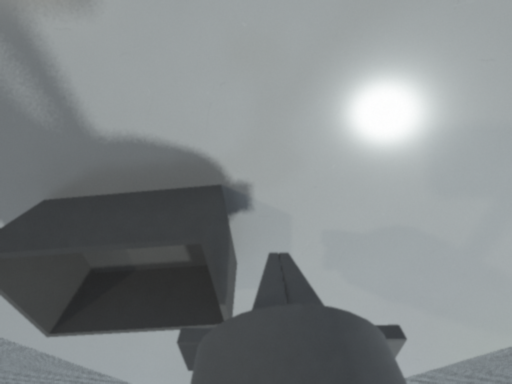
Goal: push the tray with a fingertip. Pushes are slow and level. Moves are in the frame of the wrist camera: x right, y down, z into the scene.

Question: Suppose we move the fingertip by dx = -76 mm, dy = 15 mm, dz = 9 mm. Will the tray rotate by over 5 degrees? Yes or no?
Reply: No
